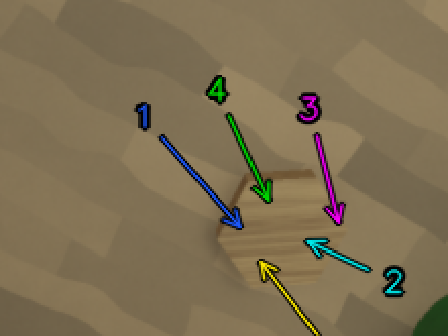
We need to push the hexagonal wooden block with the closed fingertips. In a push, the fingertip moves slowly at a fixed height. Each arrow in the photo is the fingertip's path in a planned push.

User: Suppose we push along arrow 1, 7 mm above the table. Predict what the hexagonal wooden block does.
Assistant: It slides, and turns counterclockwise by about 20° (seen from above).
